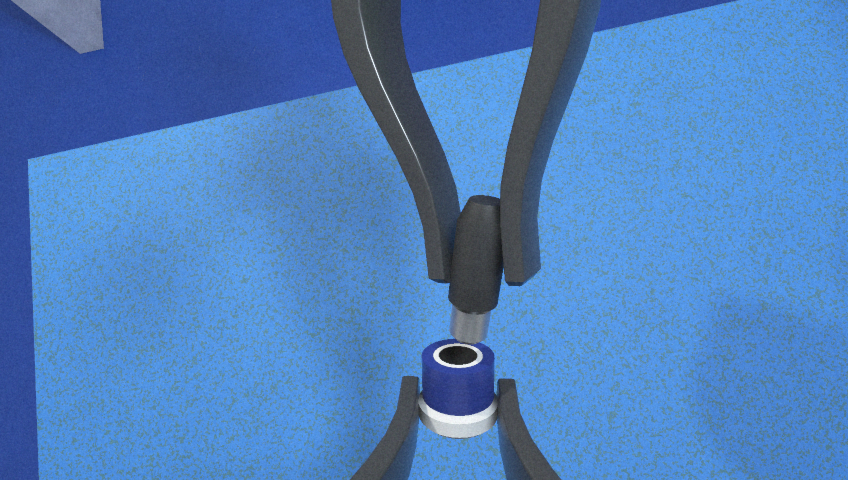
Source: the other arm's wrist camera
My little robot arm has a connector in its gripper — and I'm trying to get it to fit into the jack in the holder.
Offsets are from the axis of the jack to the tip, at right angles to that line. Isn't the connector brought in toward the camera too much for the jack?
Yes
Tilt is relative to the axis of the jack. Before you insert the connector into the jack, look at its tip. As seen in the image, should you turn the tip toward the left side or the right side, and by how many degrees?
The right side, 6 degrees
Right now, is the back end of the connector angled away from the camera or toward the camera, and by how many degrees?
Toward the camera, 6 degrees
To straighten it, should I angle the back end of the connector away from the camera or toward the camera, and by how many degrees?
Away from the camera, 6 degrees
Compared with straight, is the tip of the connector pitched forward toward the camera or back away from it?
The tip is pitched back away from the camera.
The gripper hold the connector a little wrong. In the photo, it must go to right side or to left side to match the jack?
Left side
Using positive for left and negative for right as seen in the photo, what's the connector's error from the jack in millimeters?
-3.2 mm
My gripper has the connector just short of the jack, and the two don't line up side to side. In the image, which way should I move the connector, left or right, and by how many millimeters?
Left, 3.2 mm
